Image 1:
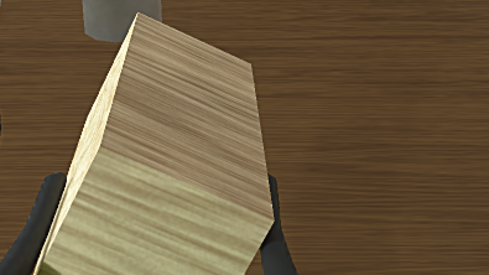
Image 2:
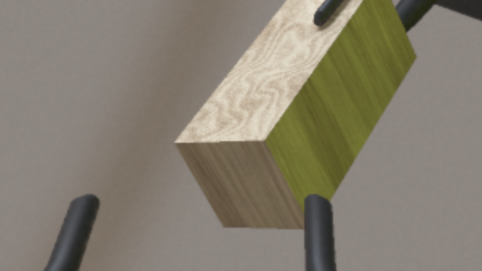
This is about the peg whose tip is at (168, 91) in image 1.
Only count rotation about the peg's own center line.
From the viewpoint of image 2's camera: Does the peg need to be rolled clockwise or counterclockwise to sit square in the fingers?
Clockwise
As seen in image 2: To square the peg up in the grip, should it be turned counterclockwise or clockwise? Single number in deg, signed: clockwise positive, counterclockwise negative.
26
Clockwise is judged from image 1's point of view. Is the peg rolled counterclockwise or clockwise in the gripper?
Clockwise
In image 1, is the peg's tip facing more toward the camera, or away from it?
Away
